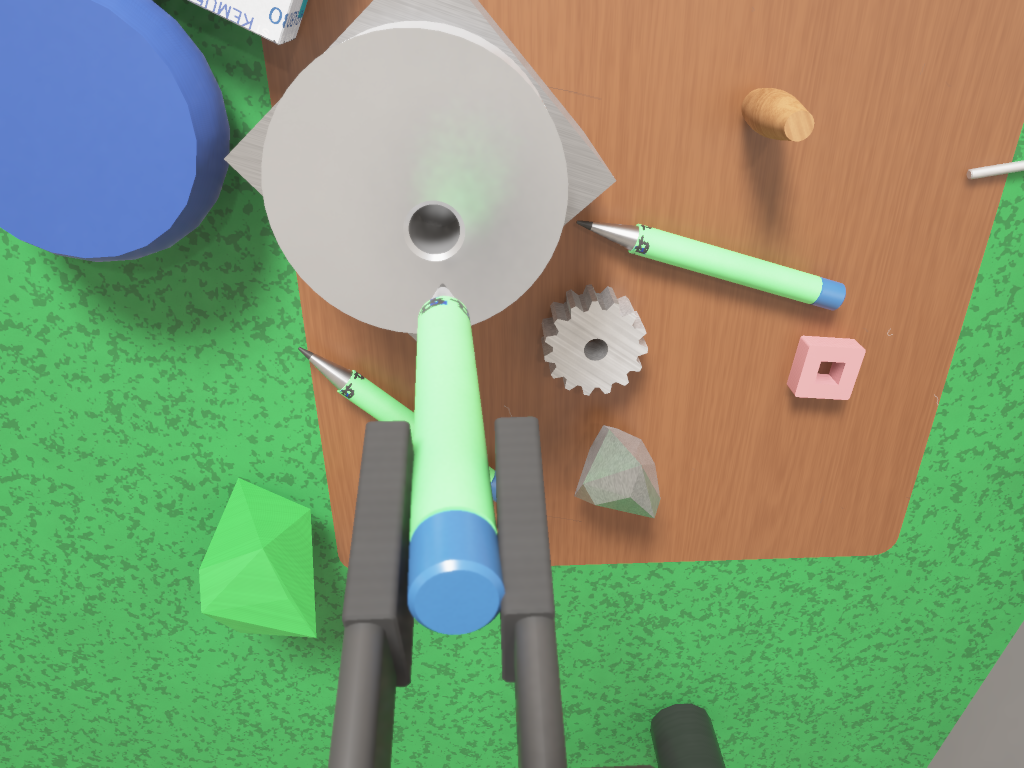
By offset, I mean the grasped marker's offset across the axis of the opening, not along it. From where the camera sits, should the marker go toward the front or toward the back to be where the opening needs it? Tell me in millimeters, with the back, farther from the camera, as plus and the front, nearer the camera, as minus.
-14.4 mm
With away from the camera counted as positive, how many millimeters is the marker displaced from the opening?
14.4 mm
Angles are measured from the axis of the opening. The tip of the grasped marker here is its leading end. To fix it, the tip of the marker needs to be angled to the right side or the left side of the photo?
It needs to be angled to the right side.
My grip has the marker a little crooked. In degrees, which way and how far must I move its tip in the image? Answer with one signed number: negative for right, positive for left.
-2.9°
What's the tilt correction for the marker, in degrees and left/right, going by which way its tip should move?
2.9° right
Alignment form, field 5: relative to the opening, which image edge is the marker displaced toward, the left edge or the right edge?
Right edge
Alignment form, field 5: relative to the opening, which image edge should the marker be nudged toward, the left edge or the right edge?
Left edge
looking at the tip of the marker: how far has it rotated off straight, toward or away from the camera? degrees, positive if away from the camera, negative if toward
+2.4°
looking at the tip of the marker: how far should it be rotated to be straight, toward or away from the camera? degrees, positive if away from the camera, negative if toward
-2.4°
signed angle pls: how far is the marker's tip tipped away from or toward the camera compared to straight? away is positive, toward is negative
+2.4°
